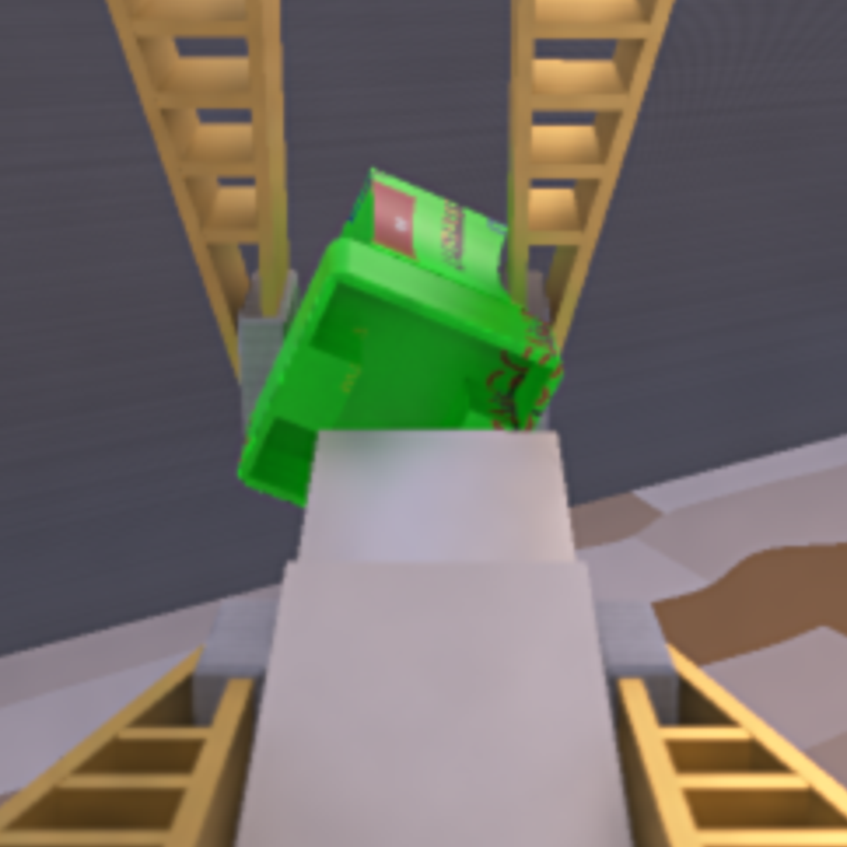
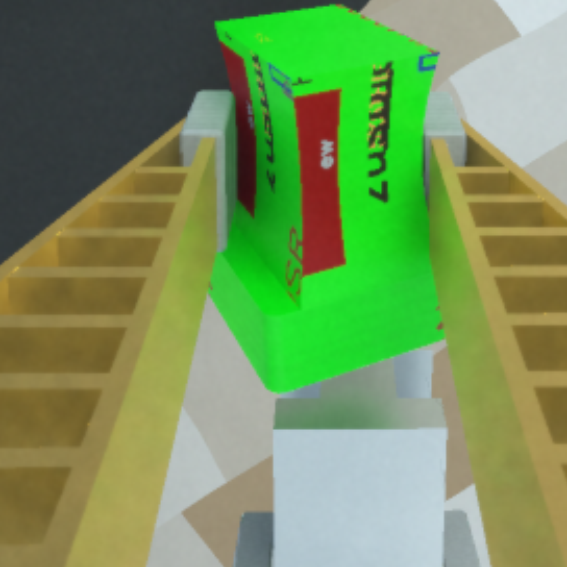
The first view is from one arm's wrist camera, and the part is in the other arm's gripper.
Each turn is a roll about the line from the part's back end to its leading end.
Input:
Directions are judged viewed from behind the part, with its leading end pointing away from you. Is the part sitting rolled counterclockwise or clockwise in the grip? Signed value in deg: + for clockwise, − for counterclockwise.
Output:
-25
